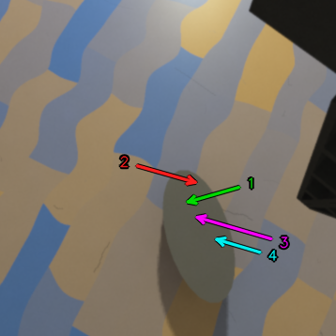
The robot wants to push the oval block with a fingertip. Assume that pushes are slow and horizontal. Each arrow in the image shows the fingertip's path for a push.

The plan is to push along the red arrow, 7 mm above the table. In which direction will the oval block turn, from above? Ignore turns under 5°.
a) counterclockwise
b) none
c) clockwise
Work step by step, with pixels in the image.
The push goes from [137, 165] to [195, 182].
In the image, it goes mostly right.
The center of mass is at [196, 232].
The push's line passes above the center of mass.
Pushing right, above the center of mass, turns it clockwise.
Answer: c
